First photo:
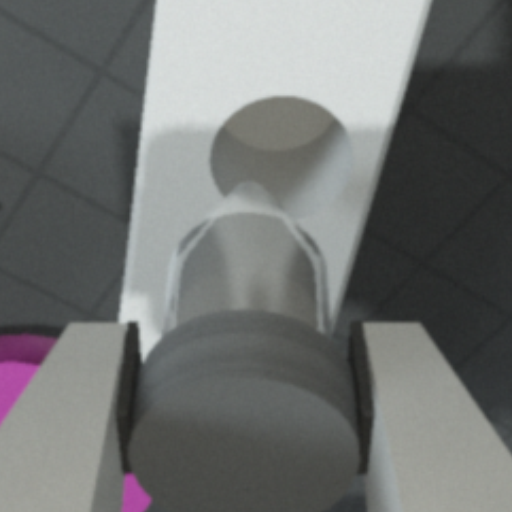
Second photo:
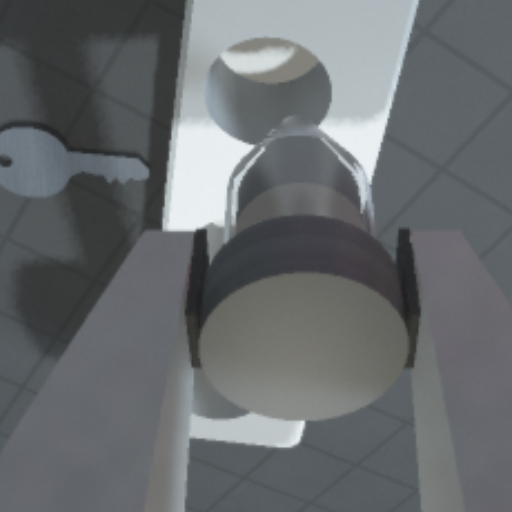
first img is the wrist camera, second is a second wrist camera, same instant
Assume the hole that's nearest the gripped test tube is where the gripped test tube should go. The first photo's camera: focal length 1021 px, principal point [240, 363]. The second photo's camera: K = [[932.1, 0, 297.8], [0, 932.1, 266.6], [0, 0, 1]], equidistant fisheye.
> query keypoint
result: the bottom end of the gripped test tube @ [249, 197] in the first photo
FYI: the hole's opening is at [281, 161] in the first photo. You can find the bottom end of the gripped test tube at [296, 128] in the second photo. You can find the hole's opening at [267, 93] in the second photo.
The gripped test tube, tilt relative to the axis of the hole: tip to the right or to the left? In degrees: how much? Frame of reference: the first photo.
1° right
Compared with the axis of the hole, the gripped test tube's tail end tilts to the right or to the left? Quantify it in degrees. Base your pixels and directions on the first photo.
1° left
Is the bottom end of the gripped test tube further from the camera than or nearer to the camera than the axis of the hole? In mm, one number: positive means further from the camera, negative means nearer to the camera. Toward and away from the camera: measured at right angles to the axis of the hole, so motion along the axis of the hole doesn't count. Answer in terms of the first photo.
-0.6
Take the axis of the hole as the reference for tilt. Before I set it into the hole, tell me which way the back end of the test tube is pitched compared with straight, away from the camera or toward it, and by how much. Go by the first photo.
Away from the camera by 2°
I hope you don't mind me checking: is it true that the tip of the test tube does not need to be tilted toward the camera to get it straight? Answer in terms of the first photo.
Yes
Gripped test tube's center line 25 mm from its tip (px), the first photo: [247, 290]
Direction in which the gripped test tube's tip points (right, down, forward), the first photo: [0.02, -0.68, 0.73]
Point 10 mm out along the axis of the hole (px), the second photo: [266, 120]
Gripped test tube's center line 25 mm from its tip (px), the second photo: [298, 206]
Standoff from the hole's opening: 12.3 mm
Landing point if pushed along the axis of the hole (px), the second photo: [296, 95]
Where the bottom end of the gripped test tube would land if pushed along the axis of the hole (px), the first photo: [249, 159]
